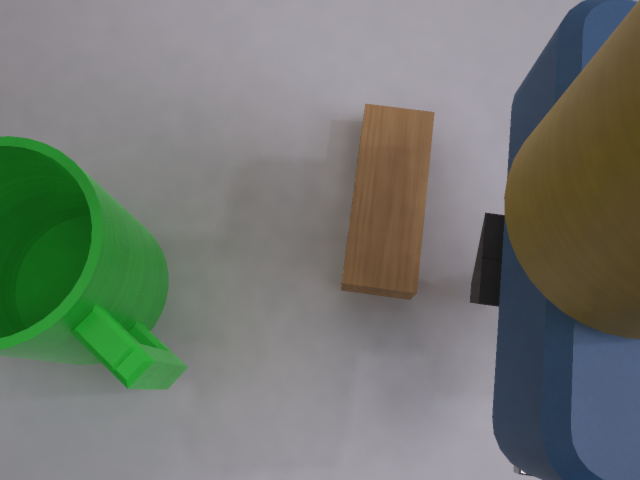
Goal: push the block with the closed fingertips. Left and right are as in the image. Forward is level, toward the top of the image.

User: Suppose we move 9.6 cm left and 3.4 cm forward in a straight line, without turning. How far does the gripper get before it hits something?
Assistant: About 2.4 cm
